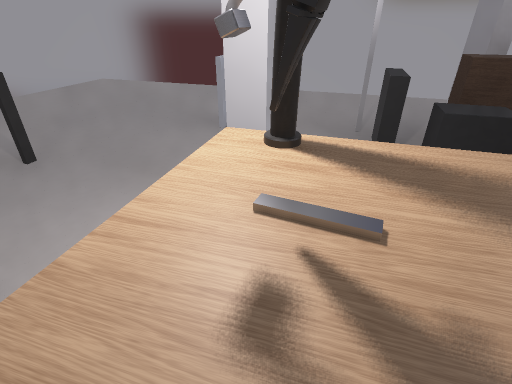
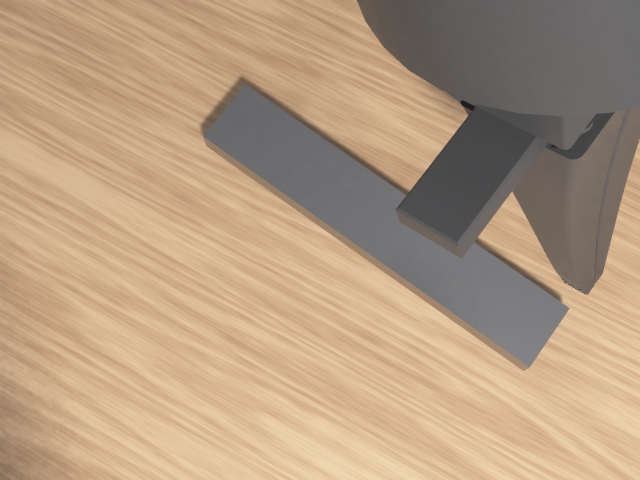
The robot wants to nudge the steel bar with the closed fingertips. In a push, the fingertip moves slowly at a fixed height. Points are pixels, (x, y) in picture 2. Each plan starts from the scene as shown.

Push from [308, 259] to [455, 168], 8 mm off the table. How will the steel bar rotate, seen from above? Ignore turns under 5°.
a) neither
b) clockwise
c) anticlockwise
b

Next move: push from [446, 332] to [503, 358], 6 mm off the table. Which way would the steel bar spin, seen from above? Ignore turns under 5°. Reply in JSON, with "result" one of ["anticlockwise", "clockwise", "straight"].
{"result": "straight"}

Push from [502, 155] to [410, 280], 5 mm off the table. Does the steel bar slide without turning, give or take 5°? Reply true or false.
false

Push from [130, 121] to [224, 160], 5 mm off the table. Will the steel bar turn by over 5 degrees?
No

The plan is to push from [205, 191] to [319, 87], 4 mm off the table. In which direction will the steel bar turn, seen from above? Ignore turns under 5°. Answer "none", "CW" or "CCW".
CW

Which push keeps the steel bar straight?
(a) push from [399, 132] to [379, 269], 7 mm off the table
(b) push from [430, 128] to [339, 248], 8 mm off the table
(a)
